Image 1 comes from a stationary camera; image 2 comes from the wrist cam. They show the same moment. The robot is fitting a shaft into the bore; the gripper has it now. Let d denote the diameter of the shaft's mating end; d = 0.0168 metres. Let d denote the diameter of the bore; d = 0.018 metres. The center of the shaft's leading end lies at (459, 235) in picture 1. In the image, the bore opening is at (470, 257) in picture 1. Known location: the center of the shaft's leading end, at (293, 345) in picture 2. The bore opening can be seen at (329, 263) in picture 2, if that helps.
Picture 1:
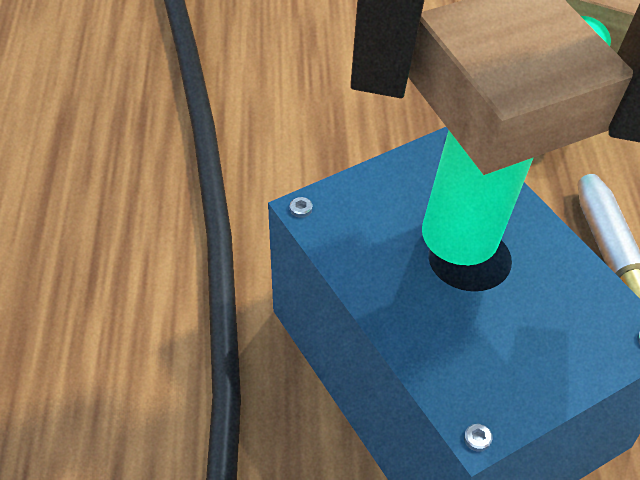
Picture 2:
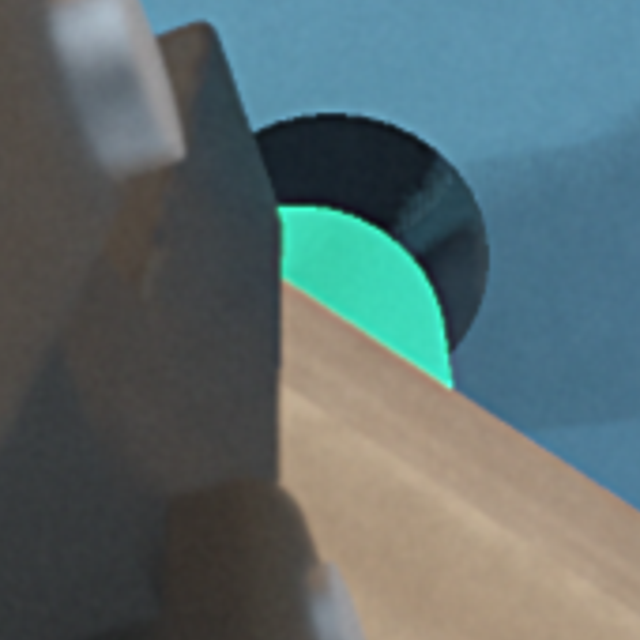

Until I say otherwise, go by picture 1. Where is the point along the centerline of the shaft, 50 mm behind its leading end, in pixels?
(518, 61)
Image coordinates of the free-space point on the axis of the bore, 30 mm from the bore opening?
(491, 160)
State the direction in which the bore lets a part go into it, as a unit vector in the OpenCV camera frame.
[-0.01, 0.63, 0.77]
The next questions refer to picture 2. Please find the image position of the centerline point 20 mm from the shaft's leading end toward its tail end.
(293, 474)
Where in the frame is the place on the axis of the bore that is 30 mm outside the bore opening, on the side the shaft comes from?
(330, 501)
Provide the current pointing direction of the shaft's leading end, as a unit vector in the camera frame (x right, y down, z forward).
[0.09, -0.37, 0.92]
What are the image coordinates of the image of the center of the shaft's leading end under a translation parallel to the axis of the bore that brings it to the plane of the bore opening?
(294, 322)
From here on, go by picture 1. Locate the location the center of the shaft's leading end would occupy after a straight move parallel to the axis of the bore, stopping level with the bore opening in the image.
(458, 245)
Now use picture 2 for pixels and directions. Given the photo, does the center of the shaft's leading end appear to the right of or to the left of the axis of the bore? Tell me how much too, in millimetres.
Left, 2 mm
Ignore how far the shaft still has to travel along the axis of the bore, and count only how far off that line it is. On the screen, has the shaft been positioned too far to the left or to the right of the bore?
It has been positioned too far to the left.
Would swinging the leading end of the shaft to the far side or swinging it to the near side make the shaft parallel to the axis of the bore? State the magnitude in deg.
Near side, 5 degrees
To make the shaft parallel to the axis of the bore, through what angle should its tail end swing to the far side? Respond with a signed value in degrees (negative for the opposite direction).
5
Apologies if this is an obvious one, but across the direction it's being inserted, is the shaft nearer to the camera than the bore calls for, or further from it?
further
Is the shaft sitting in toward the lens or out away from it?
out
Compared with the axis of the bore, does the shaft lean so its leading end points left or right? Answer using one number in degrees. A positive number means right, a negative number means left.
0
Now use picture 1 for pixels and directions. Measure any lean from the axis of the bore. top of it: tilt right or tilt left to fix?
left
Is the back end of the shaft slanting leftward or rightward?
It slants rightward.
